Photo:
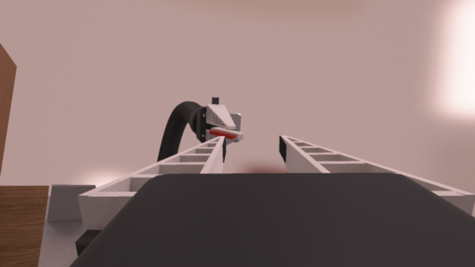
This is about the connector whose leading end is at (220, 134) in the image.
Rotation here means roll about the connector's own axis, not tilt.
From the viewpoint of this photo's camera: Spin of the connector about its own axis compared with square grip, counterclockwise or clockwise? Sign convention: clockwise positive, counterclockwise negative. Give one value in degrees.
7
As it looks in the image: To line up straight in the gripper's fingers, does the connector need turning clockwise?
no
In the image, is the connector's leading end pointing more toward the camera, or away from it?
toward
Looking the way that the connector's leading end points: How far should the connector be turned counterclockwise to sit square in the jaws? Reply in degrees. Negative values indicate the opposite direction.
-7
